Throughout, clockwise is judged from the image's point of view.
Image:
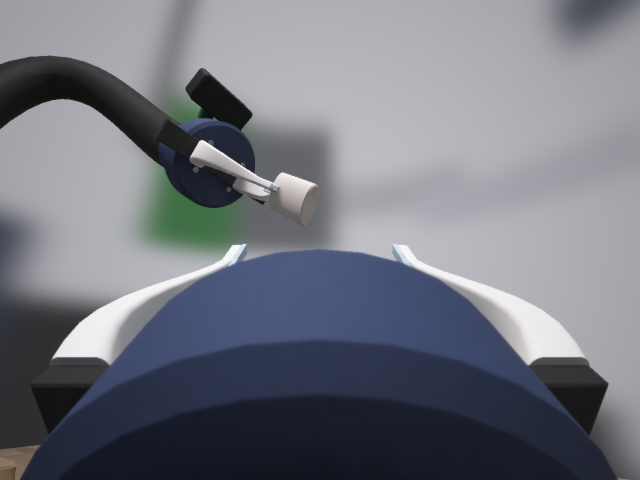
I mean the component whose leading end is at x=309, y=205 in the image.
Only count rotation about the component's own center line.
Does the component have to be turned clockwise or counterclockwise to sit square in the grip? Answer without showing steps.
Clockwise
